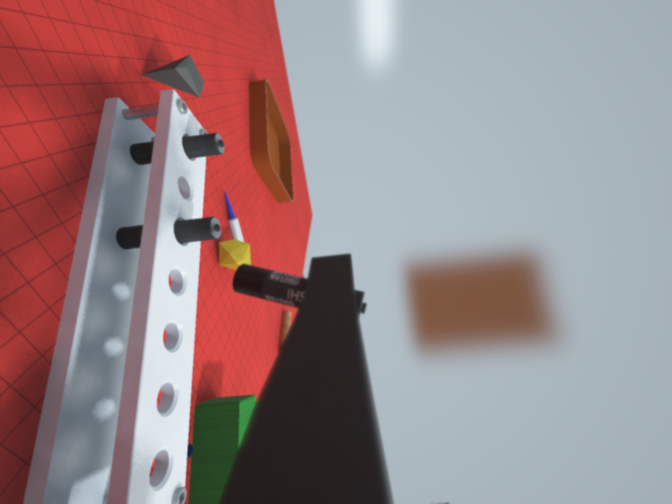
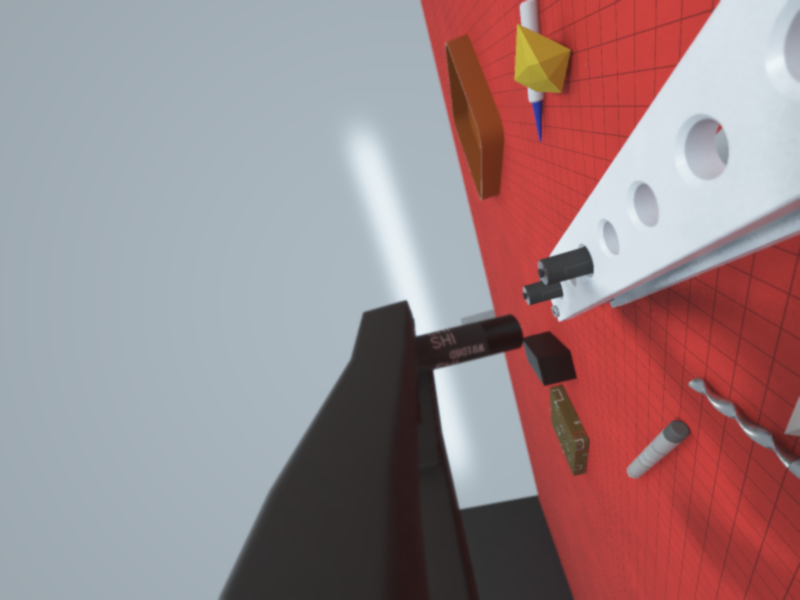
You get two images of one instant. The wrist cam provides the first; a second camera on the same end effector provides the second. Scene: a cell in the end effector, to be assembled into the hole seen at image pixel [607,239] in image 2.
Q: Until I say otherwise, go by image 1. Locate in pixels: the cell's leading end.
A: [239, 277]

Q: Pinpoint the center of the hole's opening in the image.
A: [178, 280]

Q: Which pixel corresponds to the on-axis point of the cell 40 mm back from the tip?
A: [350, 304]

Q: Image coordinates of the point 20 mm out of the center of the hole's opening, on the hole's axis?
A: [222, 276]

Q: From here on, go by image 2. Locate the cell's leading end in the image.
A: [514, 331]

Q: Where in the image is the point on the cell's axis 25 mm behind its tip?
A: [434, 350]

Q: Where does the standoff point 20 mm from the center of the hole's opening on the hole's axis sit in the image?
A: [542, 258]

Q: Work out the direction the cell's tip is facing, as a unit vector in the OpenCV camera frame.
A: [0.97, -0.21, 0.16]

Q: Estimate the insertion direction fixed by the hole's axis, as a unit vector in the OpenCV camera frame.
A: [0.95, -0.28, -0.16]

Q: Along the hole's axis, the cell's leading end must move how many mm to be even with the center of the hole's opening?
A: 36 mm

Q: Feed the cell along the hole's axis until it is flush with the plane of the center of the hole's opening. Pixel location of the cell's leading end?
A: [644, 297]

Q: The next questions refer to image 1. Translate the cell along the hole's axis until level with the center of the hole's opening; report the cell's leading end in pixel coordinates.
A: [142, 287]

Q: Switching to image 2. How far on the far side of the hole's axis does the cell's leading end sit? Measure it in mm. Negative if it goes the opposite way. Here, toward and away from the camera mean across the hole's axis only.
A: -10

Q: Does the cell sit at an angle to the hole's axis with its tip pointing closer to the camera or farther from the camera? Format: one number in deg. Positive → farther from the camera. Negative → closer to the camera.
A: 19

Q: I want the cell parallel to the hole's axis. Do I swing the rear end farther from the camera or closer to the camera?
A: Farther

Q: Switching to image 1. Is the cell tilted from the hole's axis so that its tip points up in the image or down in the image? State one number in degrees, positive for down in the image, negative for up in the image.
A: -18

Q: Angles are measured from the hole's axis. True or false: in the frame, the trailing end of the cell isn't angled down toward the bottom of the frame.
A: False
